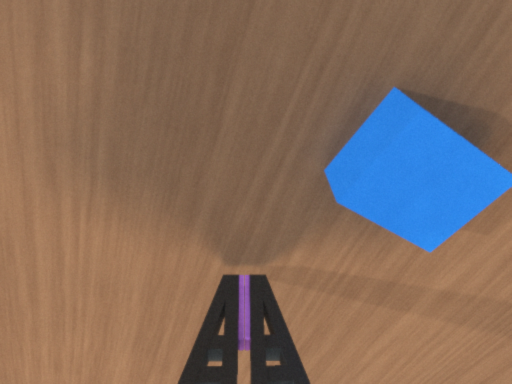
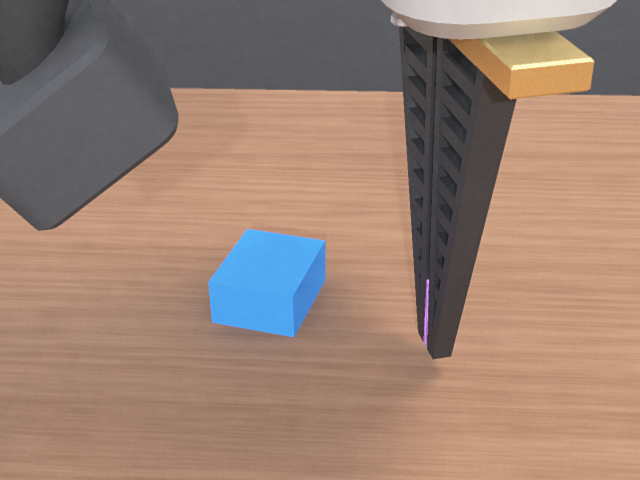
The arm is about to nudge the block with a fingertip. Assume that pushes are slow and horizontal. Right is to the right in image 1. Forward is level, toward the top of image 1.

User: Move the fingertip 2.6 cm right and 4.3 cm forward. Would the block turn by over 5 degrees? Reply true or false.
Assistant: true

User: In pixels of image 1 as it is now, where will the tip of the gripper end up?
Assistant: (364, 141)

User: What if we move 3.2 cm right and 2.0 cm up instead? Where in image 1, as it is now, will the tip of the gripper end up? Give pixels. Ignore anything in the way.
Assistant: (382, 343)
